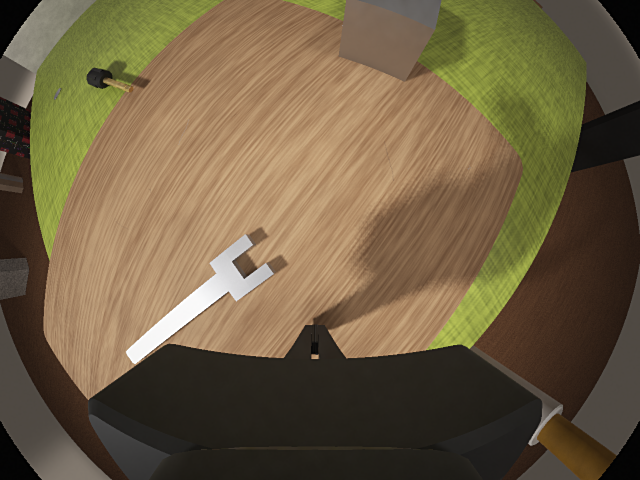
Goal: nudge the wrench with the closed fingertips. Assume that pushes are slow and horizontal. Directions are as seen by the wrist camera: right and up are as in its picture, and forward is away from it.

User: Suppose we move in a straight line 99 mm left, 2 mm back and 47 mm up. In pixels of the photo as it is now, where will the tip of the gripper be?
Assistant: (183, 262)

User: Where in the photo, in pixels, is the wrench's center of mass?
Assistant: (185, 312)

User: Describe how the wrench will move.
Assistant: It slides, and turns counterclockwise by about 30° (seen from above).

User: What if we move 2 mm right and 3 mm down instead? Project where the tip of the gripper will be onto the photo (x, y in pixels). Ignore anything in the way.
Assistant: (317, 333)
